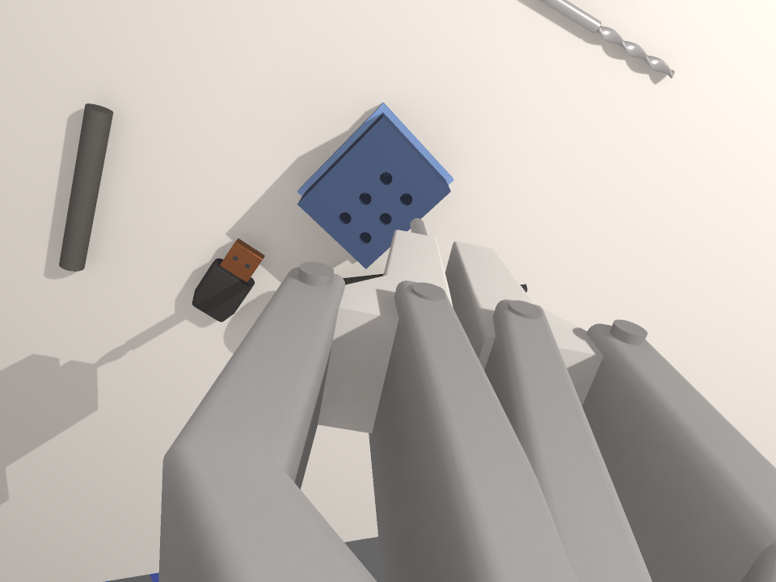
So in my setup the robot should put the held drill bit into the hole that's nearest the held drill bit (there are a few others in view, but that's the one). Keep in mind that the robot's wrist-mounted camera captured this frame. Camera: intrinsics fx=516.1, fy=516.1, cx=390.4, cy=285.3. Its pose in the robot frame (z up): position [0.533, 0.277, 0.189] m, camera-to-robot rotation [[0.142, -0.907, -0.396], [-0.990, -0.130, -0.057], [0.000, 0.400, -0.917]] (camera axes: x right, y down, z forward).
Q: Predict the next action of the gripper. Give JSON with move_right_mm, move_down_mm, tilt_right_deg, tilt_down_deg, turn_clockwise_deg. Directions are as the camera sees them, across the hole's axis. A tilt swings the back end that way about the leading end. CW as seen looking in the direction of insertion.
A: {"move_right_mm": -2.3, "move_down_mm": -0.1, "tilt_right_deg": -2, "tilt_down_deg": -1, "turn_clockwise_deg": 0}

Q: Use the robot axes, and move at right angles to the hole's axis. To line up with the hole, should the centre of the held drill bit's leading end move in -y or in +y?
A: +y

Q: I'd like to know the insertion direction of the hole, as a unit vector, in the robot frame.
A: [0.00, 0.00, -1.00]

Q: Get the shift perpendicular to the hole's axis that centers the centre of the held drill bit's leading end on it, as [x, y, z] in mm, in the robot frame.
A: [-0.2, 2.3, 0.0]
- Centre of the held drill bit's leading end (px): (417, 224)
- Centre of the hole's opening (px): (406, 199)
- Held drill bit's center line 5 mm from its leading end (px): (418, 230)
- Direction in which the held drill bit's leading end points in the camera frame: [-0.03, -0.41, 0.91]
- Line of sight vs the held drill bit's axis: 18 deg
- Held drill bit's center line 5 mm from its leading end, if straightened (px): (417, 229)
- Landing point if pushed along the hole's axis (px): (413, 199)
